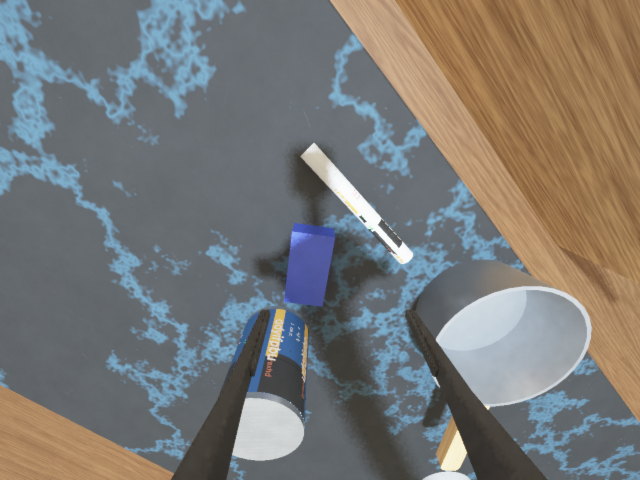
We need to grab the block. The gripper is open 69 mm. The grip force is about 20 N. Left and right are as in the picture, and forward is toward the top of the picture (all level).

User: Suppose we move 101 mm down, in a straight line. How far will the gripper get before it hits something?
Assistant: All the way

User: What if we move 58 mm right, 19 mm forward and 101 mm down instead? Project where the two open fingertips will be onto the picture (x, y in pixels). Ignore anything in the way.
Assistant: (358, 217) and (440, 217)
